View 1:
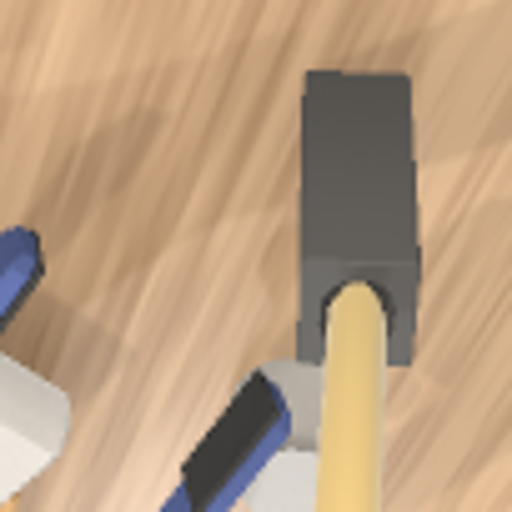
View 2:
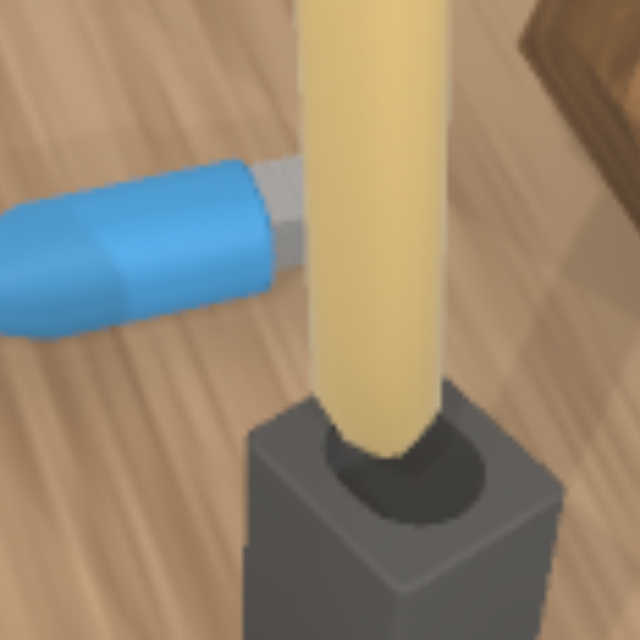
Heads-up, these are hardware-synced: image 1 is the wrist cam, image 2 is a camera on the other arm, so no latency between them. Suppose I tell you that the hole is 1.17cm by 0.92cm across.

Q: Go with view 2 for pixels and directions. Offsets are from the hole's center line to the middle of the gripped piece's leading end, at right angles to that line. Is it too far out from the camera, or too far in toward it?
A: Too far out from the camera, 2 mm.
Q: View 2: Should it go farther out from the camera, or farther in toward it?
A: Farther in toward the camera, 2 mm.
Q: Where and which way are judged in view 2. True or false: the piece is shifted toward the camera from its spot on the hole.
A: False
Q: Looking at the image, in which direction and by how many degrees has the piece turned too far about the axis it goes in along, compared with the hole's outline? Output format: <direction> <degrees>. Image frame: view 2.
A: counterclockwise 16
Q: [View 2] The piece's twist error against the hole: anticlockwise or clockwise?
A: The twist error is anticlockwise.
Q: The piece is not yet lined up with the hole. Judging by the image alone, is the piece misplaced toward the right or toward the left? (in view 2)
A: Toward the left
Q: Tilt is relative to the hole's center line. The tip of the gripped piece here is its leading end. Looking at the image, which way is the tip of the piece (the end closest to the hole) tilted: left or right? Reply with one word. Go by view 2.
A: right
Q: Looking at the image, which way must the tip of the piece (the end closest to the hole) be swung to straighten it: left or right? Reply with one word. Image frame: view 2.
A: left
